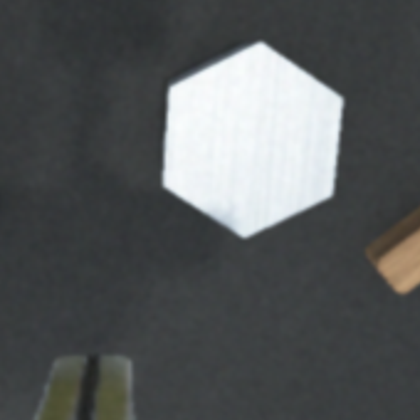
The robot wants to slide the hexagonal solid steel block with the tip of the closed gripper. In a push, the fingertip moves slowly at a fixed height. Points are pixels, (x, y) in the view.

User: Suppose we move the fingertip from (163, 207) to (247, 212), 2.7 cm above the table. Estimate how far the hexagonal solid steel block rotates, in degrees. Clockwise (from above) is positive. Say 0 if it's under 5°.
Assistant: -17
